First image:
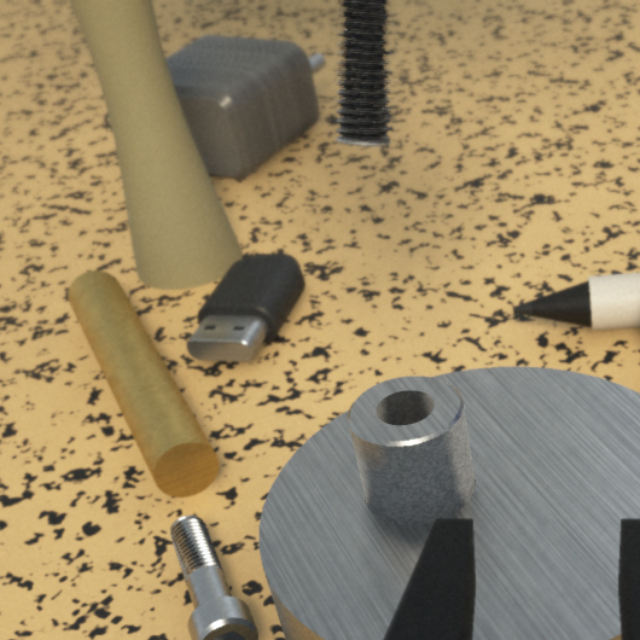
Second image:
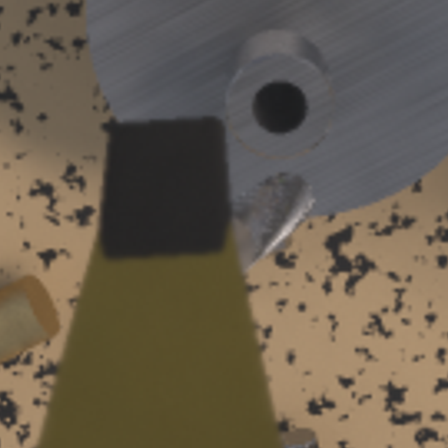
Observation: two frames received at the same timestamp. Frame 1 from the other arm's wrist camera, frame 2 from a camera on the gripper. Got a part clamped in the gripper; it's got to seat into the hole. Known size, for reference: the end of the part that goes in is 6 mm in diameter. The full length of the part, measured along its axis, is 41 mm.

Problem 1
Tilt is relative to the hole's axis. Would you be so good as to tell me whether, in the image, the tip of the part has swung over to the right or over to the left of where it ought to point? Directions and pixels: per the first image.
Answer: It has swung 11° over to the left.

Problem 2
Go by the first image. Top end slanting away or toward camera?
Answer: away

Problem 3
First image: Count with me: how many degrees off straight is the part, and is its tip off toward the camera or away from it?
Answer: 16 degrees, toward the camera.

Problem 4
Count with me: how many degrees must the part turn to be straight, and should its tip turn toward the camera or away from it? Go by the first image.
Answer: 16 degrees, away from the camera.

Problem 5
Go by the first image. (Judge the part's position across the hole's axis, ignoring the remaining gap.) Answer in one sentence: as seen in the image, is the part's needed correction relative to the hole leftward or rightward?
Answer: Its needed correction is leftward.
